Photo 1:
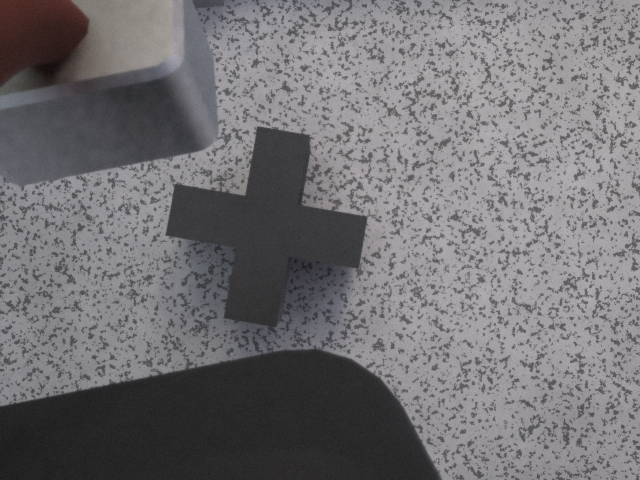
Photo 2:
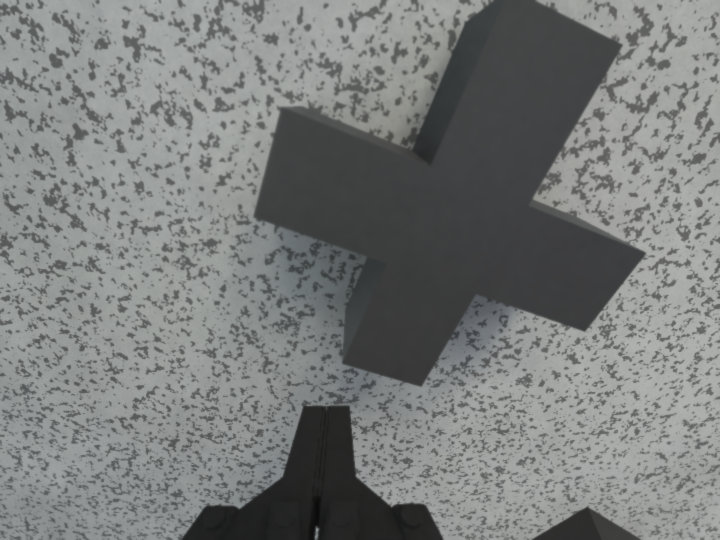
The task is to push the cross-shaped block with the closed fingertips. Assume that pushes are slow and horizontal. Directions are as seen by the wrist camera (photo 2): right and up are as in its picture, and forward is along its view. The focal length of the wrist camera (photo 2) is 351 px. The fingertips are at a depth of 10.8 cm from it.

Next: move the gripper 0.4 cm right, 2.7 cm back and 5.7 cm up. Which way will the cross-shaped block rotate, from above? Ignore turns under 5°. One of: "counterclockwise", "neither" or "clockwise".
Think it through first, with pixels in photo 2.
The push goes from (327, 421) to (332, 227).
In photo 2, it goes mostly up.
The center of mass is at (441, 217). Projected to the push's height, it's at (448, 227).
The push's line passes left of the center of mass.
Pushing up, left of the center of mass, turns it clockwise.
Answer: clockwise

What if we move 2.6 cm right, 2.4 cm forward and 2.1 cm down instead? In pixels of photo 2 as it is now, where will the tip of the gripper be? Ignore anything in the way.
(401, 450)

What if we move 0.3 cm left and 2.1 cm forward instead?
(324, 396)

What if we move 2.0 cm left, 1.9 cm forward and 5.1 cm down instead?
(277, 538)

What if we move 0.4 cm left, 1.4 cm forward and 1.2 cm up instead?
(320, 369)
